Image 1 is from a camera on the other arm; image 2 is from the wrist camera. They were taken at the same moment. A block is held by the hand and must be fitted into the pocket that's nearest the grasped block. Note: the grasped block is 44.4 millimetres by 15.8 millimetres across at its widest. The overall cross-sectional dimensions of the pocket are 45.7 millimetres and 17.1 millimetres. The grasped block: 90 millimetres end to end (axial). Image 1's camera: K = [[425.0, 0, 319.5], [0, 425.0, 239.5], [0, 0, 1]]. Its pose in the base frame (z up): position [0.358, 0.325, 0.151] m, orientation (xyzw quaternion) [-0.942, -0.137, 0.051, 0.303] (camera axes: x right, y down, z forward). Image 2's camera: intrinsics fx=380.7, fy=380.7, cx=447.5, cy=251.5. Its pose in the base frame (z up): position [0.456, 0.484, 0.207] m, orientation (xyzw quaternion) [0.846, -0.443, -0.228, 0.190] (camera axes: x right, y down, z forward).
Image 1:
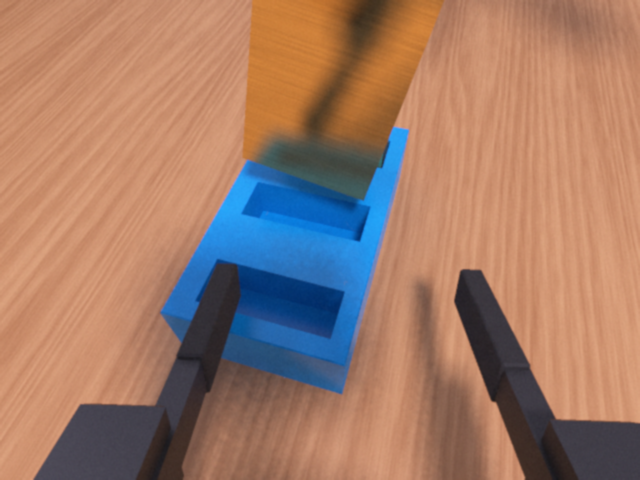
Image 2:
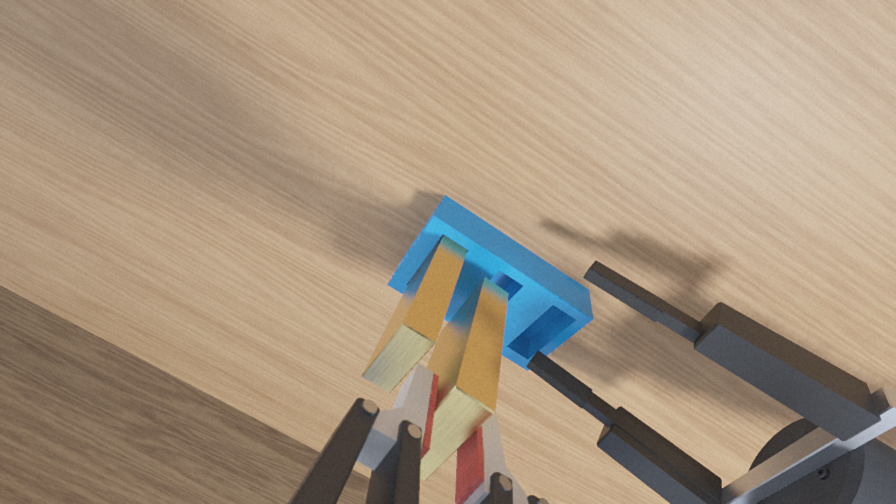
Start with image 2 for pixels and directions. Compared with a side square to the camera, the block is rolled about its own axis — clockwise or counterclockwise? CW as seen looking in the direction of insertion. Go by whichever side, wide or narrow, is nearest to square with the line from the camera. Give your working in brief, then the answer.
Across its tip, its midline runs from (463, 305) to (484, 319)
Square to the camera, that would run from (461, 308) to (486, 316)
So it's rolled about 21° clockwise
Answer: clockwise
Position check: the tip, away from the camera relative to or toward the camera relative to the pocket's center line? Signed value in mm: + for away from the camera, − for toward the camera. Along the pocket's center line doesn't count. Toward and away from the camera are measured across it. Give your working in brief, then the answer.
Image 2: tip at (473, 312), pocket at (488, 301)
Image 1: tip at (309, 166), pocket at (306, 210)
Let g be the gap along the axis, d the offset away from image 2's camera, and s the offset to the right in image 2
s ≈ -7.3 mm
In image 2 it looks 7.7 mm out along the axis: 0.64 g + 0.77 d + 0.02 s = 7.7
In image 1 it looks 2.1 mm across the axis (right is positive): -1.0 d + 0.06 s = 2.1
Solving: g = 15.3 mm, d = -2.5 mm
Answer: -2.5
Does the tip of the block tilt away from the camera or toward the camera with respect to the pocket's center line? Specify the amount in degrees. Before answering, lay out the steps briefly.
Tip at (473, 312)
50 mm back along its center line: (458, 367)
If it were straight, that would be at (456, 383)
The difference has a component of 15.0 px toward the camera
At about 1.45 px/mm, that's 15.0 / 1.45 = 10.3 mm
Its tail end leans asin(10.3 / 50) = 12° that way, so its tip points away from the camera
Answer: away, 12°
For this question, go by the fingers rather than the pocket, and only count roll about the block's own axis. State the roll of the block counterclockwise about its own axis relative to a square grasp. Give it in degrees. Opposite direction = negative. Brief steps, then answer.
Across its tip, its midline runs from (463, 305) to (484, 319)
Square in the fingers, that would run from (462, 305) to (484, 319)
So it's rolled about 0°
Answer: 0
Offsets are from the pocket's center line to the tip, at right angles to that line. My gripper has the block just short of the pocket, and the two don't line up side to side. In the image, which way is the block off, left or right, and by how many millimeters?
Left, 7.3 mm
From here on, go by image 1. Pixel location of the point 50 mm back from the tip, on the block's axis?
(341, 27)
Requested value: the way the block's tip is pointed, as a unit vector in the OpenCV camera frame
[-0.19, 0.60, 0.78]
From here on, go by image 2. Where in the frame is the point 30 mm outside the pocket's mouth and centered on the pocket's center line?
(481, 337)
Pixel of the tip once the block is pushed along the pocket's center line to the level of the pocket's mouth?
(477, 295)
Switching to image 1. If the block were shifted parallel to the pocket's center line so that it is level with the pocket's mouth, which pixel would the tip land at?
(310, 195)
